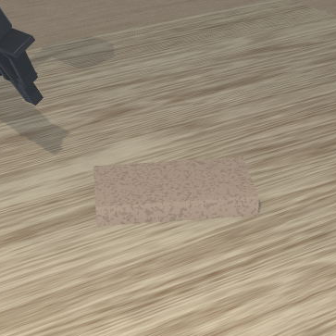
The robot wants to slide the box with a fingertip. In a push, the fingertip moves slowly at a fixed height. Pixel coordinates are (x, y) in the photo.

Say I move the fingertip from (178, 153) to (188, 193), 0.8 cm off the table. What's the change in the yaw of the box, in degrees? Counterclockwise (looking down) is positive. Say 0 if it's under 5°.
-24
